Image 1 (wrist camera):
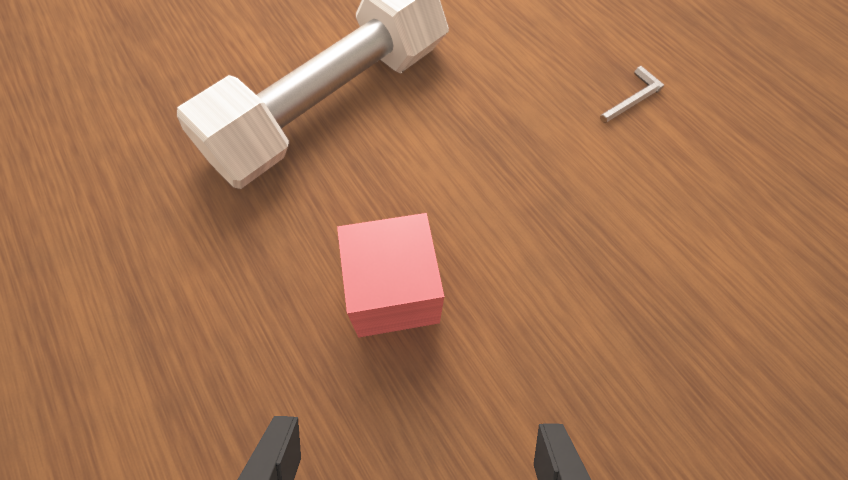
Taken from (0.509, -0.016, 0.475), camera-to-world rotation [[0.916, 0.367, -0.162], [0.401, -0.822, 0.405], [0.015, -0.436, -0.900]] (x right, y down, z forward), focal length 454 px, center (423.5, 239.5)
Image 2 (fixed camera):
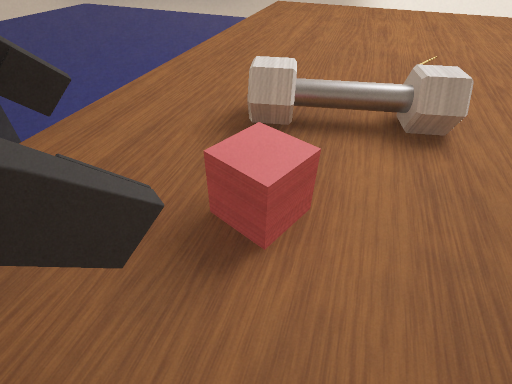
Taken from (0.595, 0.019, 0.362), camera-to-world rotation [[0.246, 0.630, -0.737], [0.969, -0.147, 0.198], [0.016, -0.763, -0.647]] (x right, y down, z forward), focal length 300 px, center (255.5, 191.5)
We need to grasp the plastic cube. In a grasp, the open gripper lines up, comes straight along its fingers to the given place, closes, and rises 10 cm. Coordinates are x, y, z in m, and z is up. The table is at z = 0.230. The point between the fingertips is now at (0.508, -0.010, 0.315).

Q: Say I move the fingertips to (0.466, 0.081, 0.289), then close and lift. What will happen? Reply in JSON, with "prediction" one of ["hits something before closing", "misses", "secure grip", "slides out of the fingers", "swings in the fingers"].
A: {"prediction": "misses"}

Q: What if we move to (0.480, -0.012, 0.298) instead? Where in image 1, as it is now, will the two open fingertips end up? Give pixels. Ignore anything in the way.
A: (240, 412) and (449, 418)

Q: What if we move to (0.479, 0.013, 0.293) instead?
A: (279, 351) and (471, 356)

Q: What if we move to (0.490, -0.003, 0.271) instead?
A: (296, 406) and (476, 411)

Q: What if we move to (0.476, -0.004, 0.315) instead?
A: (228, 377) and (452, 383)

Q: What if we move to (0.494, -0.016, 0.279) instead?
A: (283, 442) and (477, 448)

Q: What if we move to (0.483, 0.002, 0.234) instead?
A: (307, 398) and (458, 402)
